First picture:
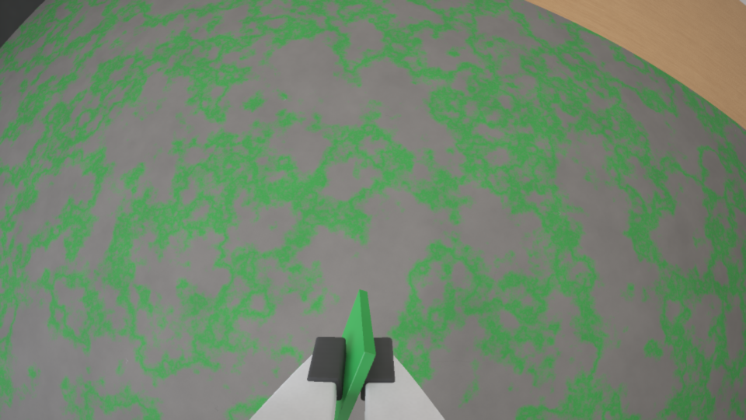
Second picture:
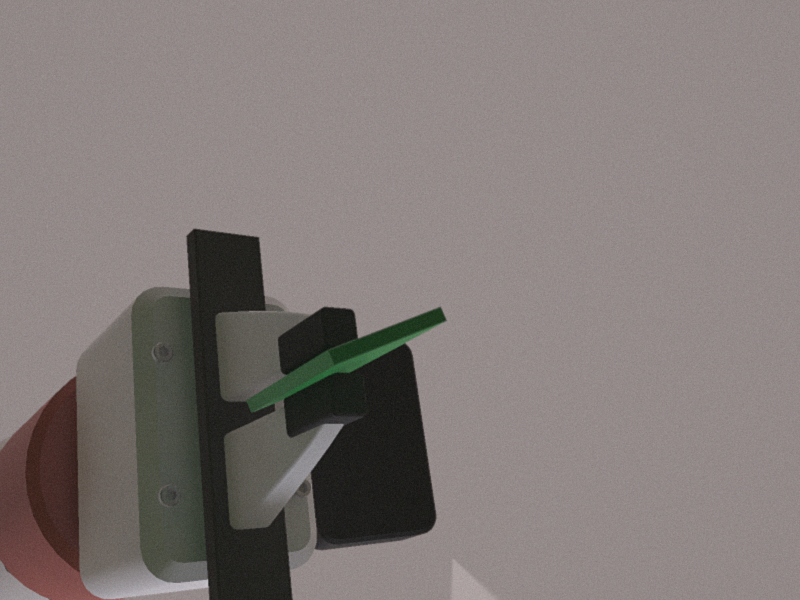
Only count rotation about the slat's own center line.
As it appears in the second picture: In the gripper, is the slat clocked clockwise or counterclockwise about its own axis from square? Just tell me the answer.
counterclockwise
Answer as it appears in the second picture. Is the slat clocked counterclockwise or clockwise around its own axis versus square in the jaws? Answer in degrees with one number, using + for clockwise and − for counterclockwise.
-19.7
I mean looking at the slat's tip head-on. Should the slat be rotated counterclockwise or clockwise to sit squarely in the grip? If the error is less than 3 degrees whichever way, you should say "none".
clockwise
